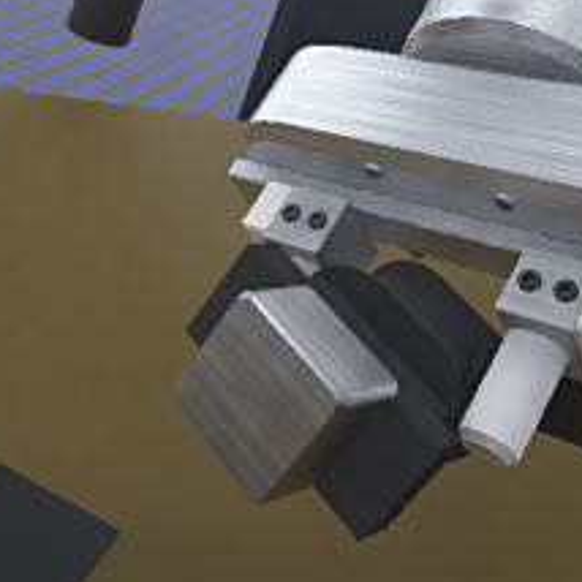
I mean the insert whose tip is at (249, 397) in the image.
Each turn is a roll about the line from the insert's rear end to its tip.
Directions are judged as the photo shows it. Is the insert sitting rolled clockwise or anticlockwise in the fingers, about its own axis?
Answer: Clockwise
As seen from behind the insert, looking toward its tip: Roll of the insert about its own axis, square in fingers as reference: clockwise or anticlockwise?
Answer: Anticlockwise
